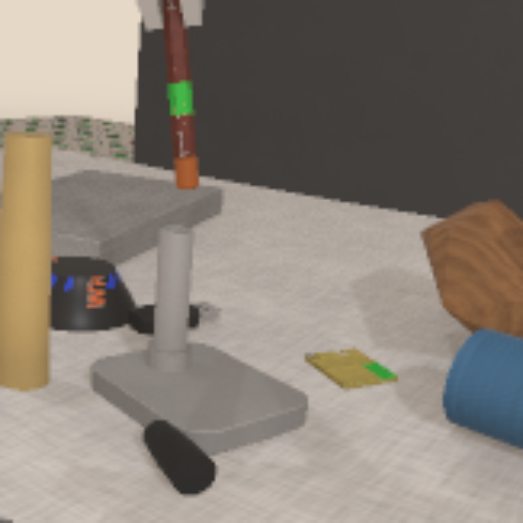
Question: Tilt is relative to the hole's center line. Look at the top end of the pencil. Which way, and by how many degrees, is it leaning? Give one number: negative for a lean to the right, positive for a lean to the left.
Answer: +7.9°

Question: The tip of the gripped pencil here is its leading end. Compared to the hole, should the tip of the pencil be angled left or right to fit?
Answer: Left.

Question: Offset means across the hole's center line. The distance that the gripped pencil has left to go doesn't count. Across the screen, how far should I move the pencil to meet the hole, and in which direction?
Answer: 3 mm to the left
